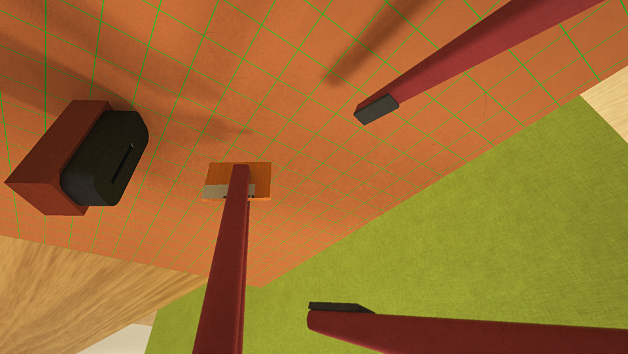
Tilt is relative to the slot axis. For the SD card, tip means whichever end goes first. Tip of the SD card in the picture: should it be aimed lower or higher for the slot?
higher
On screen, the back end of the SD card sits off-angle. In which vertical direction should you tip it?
Down
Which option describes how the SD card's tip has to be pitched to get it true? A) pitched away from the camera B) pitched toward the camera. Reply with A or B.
A
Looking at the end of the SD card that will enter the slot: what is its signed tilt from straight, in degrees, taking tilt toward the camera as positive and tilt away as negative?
2.2°
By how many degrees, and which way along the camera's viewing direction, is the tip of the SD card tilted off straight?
2.2° toward the camera
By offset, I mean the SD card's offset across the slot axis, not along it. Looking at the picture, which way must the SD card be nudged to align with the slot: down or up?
Up
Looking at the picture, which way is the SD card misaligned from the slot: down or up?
Down
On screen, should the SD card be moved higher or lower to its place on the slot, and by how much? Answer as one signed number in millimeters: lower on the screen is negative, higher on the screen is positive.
+8.1 mm
